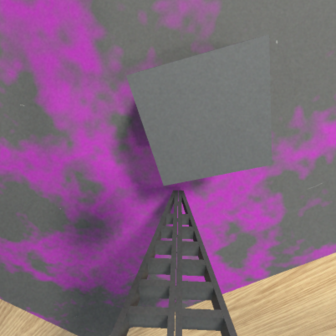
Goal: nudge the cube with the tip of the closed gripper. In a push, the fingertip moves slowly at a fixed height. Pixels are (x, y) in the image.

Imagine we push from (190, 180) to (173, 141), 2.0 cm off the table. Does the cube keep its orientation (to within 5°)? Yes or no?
No
